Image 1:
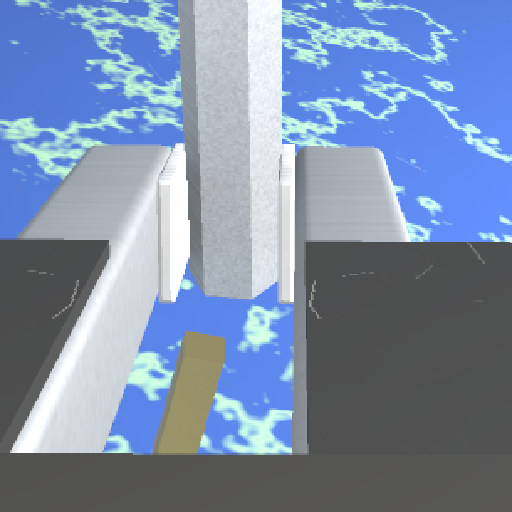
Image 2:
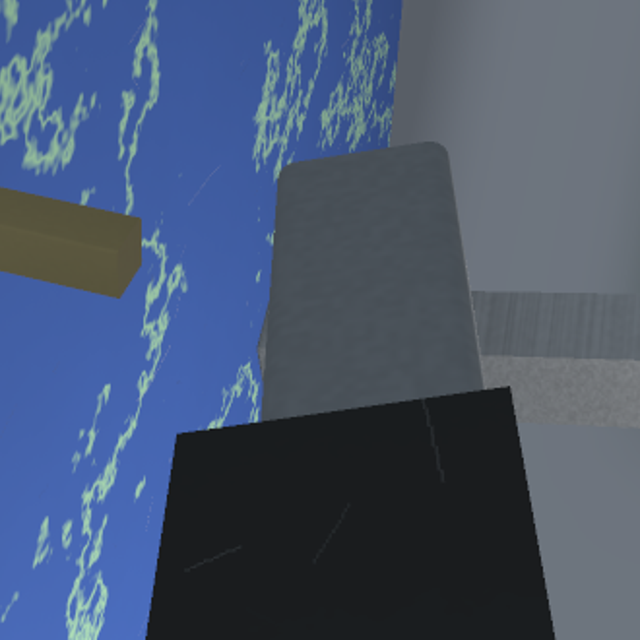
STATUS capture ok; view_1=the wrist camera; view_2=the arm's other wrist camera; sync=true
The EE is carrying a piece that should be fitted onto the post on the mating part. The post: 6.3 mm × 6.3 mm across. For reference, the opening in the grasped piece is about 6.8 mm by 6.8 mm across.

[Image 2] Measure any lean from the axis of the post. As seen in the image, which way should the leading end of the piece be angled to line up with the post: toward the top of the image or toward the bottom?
top
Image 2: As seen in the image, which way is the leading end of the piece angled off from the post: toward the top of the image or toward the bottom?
bottom
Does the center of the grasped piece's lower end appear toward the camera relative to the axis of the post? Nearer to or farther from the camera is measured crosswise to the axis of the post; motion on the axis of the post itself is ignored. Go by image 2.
yes
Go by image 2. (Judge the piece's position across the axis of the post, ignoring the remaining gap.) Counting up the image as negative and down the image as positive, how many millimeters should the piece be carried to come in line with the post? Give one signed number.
-5.4 mm
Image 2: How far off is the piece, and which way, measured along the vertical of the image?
5.4 mm toward the bottom
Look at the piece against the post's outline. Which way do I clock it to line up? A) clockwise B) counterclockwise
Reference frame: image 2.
A
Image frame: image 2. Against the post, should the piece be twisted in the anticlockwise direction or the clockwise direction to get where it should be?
clockwise
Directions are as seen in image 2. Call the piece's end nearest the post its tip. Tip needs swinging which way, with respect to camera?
Toward the camera.
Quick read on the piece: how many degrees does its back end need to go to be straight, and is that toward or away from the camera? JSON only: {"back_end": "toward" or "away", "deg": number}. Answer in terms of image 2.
{"back_end": "away", "deg": 9.7}
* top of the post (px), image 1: [204, 346]
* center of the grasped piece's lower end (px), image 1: [235, 275]
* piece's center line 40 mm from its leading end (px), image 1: [229, 11]
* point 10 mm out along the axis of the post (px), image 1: [219, 294]
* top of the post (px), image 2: [130, 258]
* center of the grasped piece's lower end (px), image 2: [281, 349]
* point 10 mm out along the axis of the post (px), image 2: [221, 278]
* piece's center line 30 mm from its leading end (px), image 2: [592, 359]
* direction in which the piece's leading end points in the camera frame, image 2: [-0.94, 0.03, 0.33]
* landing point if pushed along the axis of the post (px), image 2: [100, 306]
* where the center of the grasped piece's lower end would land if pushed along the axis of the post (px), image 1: [206, 378]
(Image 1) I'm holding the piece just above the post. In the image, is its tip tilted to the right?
Yes
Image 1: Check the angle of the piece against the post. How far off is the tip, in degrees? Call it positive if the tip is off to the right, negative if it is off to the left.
+14.2°
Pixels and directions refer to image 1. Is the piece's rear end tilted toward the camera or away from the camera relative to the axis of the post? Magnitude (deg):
toward, 2.3°
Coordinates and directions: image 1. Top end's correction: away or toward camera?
away
